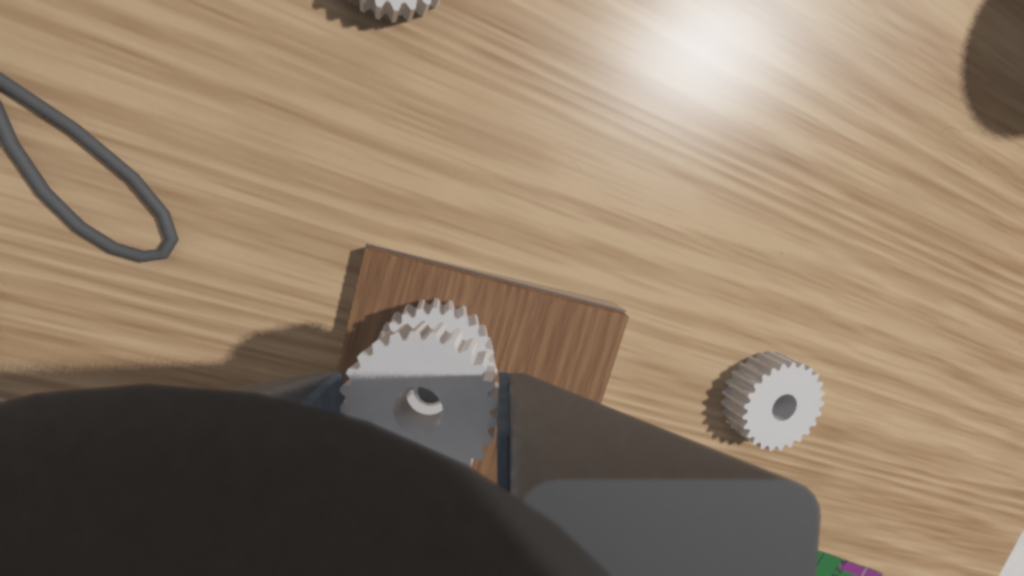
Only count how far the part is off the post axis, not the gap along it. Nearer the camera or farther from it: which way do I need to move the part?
Farther from it.

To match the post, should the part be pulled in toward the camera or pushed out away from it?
Pushed out

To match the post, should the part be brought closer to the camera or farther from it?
Farther

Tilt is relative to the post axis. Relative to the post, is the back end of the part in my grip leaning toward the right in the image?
No

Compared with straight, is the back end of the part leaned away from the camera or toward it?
Toward the camera

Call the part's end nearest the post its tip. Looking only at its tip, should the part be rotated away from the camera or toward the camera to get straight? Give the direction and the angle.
Toward the camera, 3°
